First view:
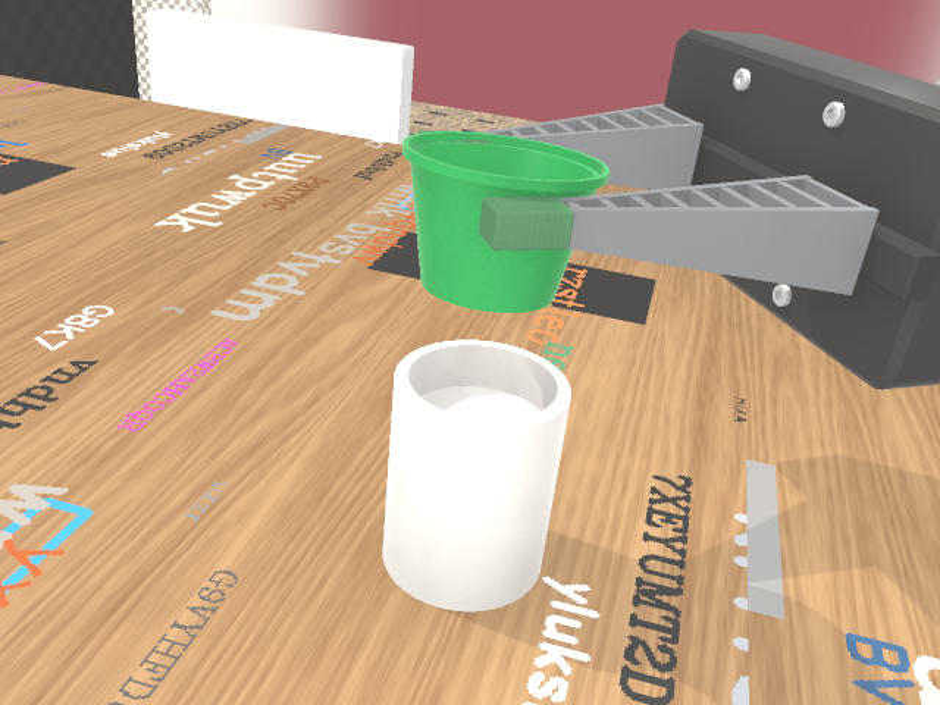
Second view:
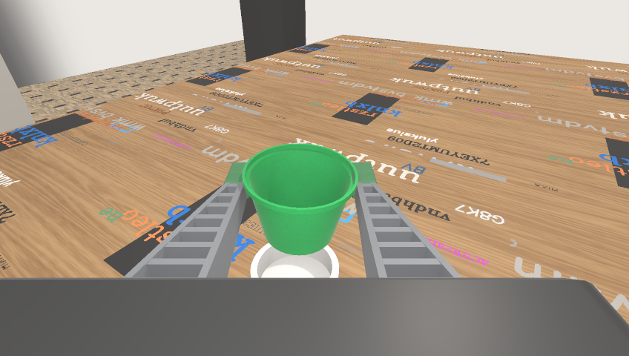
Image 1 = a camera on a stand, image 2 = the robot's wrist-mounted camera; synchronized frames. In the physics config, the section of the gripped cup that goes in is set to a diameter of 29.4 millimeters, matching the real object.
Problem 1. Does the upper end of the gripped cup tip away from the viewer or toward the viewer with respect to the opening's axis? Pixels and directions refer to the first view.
away

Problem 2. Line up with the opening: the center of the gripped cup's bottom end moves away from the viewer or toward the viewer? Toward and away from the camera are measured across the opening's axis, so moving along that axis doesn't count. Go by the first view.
toward

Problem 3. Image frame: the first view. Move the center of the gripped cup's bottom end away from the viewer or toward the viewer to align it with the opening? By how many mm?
toward, 2 mm

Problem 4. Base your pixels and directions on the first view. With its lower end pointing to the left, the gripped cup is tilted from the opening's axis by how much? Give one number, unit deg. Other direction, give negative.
1

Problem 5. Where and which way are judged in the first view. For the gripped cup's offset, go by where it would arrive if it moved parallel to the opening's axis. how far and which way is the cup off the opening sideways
1 mm left

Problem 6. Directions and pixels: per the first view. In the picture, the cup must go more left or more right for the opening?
More right

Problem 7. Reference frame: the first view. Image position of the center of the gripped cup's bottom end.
[487, 287]

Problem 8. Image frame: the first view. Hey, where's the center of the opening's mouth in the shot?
[483, 379]

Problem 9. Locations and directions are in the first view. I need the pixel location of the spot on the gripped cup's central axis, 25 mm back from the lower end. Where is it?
[503, 174]

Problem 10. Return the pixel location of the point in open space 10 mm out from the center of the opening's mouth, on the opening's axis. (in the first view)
[487, 340]

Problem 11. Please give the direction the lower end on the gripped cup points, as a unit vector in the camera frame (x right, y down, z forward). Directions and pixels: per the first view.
[-0.13, 0.90, 0.41]

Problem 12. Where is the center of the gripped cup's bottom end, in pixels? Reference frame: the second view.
[298, 228]

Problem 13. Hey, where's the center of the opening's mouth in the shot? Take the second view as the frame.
[294, 265]

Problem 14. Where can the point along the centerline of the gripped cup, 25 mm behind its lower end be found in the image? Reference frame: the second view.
[300, 180]

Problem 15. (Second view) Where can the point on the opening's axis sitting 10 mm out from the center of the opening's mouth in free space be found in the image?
[294, 249]

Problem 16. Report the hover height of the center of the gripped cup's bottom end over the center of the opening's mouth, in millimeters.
22 mm

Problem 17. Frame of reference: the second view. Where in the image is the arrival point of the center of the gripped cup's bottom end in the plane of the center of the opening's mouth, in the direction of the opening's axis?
[300, 264]

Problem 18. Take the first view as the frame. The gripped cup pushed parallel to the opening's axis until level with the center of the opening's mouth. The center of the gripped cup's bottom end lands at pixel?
[477, 374]

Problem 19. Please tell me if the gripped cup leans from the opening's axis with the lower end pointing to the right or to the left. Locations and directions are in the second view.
left

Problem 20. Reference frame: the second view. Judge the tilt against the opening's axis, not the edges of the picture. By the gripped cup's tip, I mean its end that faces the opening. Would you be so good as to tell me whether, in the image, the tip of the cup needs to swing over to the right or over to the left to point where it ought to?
It needs to swing 3° over to the right.
